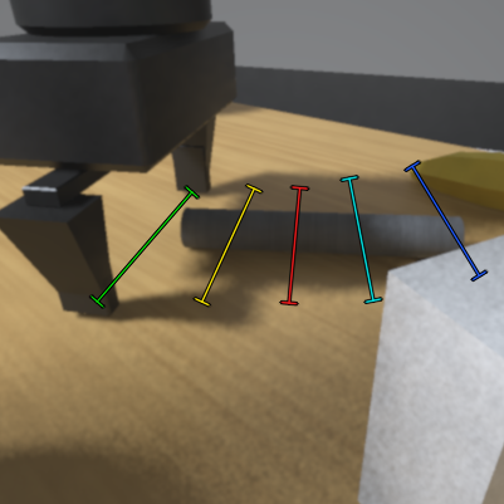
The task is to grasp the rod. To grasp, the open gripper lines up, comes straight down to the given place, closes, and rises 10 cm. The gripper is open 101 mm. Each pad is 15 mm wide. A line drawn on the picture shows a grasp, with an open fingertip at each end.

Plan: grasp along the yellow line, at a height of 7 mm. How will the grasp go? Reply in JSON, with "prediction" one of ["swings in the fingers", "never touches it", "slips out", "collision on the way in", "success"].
{"prediction": "success"}
